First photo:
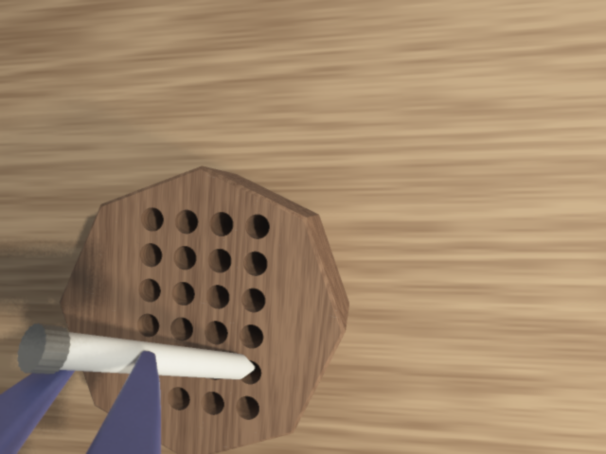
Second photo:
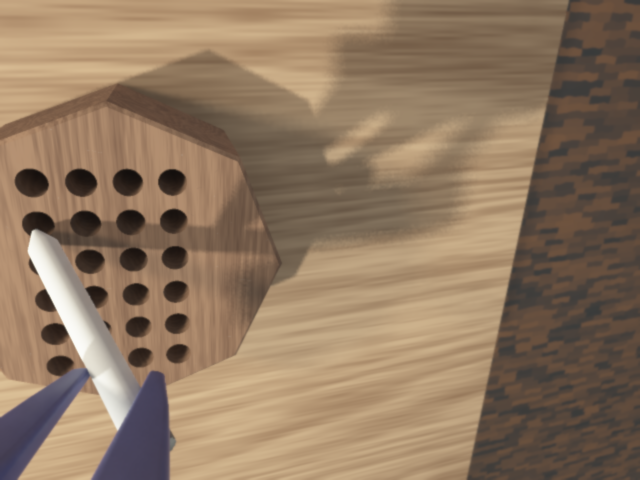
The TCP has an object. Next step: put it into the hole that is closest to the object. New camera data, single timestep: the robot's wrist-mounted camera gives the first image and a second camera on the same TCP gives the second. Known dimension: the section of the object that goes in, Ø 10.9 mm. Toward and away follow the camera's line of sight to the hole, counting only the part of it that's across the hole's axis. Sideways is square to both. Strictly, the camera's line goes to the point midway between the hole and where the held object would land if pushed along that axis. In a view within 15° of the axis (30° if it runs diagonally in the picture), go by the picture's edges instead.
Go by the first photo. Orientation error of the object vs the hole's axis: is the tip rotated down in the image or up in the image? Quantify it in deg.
down, 20 degrees
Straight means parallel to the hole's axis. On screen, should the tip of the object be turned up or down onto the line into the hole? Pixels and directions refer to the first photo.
up
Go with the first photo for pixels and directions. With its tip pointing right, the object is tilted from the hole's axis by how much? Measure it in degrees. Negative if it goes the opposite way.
+23
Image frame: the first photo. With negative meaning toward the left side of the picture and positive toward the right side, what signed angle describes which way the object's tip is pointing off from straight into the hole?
+23°
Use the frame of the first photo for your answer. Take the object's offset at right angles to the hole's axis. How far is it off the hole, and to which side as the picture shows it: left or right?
1.3 mm to the right
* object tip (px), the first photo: (251, 367)
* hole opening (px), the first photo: (249, 372)
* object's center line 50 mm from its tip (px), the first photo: (172, 360)
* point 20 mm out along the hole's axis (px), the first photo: (237, 389)
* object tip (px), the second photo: (35, 232)
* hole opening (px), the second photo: (38, 225)
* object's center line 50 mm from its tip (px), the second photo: (83, 321)
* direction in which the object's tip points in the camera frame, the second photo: [-0.61, -0.62, 0.50]
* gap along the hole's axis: 0.9 mm
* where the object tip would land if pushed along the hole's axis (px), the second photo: (36, 231)
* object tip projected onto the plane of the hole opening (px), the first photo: (252, 367)
